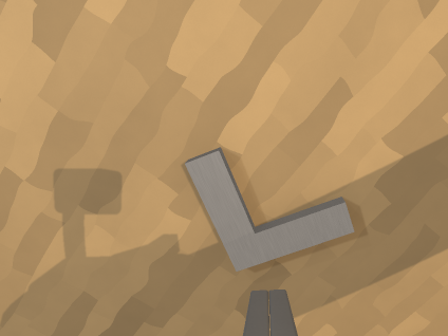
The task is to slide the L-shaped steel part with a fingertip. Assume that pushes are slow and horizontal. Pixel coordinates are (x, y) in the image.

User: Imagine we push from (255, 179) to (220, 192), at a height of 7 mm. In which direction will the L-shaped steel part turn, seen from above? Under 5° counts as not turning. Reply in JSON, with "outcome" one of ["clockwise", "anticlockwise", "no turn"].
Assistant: {"outcome": "anticlockwise"}
